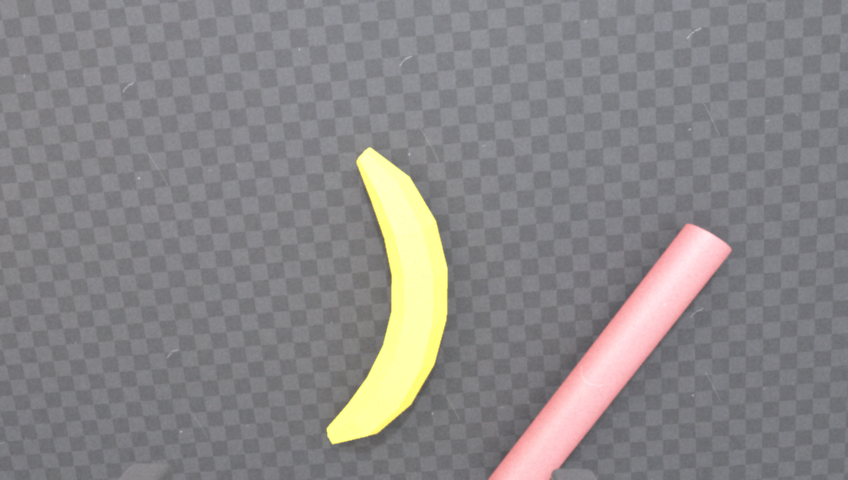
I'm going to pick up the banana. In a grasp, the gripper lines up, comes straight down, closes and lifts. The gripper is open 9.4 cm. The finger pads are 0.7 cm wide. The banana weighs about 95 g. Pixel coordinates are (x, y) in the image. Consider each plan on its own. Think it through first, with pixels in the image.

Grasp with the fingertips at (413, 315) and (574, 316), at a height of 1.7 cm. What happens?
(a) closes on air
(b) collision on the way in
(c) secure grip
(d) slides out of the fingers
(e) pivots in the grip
Way in: a finger hits the banana at (404, 320).
Answer: b

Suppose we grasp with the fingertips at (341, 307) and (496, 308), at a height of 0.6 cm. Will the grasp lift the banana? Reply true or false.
Way in: clear.
The fingers overlap it by 2.2 cm from their tips.
Width at the pads: 3.2 cm
Once gripped, the pads press on it about 5° from head-on.
Weight: about 95 g
Center of mass: (401, 312), 1.0 cm horizontally from the middle of where it's gripped
The pads can hold that.
Answer: true
